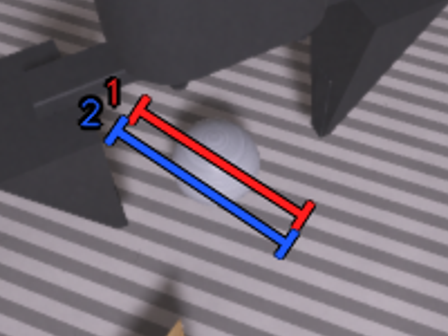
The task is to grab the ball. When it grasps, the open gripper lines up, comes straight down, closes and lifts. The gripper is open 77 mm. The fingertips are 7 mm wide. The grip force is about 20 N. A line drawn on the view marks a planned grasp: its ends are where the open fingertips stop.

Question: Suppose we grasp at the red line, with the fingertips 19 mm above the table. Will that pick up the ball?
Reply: Yes.
